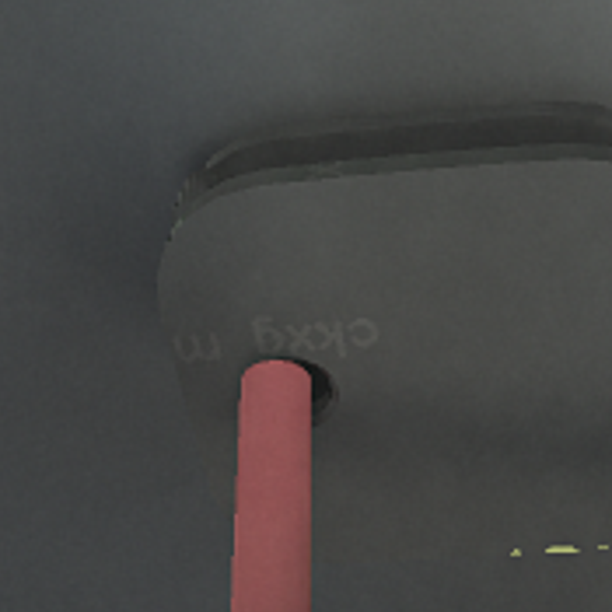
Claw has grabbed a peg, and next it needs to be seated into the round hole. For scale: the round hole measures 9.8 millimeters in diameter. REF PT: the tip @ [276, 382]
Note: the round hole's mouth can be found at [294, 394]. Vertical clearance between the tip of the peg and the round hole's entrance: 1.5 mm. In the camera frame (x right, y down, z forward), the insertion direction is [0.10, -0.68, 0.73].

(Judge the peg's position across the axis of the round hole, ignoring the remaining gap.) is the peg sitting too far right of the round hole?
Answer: no
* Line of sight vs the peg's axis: 53 degrees
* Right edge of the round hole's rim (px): [330, 402]
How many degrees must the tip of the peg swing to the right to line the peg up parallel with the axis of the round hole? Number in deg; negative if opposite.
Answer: 8
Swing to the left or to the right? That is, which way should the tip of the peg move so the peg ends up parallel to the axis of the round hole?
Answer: Right
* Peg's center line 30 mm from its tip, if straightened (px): [242, 544]
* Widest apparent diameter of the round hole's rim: 74 px
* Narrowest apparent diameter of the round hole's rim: 59 px
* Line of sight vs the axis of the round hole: 37 degrees
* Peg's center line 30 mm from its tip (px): [271, 591]
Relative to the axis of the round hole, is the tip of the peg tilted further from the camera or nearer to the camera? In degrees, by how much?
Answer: Nearer, 16 degrees
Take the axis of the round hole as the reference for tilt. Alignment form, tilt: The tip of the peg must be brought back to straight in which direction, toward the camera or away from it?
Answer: The tip must be brought back 16° away from the camera.
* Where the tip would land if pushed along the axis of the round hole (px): [277, 375]
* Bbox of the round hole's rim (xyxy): [257, 364, 331, 423]
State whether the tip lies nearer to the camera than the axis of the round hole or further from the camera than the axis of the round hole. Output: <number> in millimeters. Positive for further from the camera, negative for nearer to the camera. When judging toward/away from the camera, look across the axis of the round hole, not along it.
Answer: -2.6
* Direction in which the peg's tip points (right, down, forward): [0.00, -0.86, 0.51]
